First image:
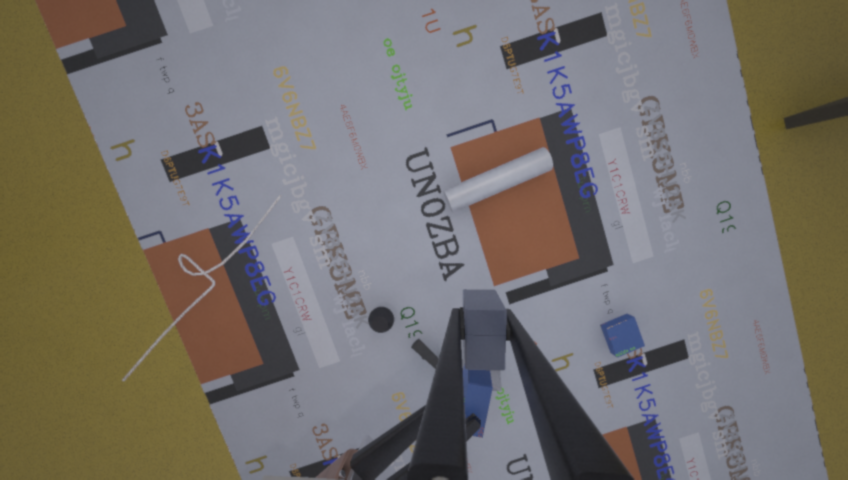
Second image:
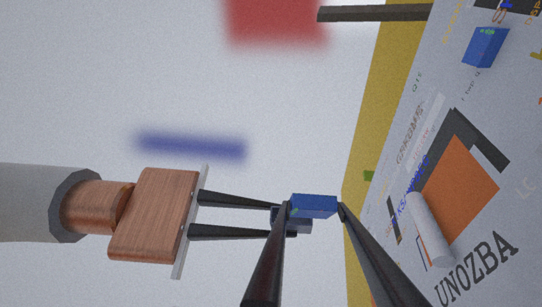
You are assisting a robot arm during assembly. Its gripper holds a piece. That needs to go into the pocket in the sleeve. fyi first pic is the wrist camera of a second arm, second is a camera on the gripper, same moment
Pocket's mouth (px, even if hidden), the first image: (481, 352)
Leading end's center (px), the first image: (478, 364)
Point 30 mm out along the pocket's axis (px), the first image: (481, 408)
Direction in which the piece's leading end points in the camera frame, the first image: [0.12, -0.96, -0.27]
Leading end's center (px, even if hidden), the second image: (306, 211)
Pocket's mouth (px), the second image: (291, 215)
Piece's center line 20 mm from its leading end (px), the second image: (311, 205)
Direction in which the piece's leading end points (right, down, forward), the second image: [-0.06, 0.43, 0.90]
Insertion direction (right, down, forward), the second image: [0.09, 0.55, 0.83]
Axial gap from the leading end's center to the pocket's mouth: 13.0 mm
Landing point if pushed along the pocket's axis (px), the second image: (306, 216)
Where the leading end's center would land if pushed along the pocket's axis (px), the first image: (479, 342)
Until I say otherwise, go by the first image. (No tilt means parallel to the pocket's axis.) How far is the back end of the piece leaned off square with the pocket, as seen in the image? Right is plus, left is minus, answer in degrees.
-9°
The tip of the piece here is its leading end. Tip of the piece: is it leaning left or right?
Right.
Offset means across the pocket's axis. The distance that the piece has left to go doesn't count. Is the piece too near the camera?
No
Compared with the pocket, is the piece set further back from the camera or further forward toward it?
Further back
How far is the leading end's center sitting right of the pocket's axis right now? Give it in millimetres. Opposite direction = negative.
-1.3
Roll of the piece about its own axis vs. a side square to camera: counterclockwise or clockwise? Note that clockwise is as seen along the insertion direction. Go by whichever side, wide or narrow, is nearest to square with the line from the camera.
Clockwise
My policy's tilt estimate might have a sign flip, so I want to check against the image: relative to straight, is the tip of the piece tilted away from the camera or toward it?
The tip is tilted toward the camera.
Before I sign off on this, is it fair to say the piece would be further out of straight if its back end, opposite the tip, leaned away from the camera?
Yes
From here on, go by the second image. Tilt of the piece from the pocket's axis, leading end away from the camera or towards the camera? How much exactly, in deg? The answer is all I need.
8° away
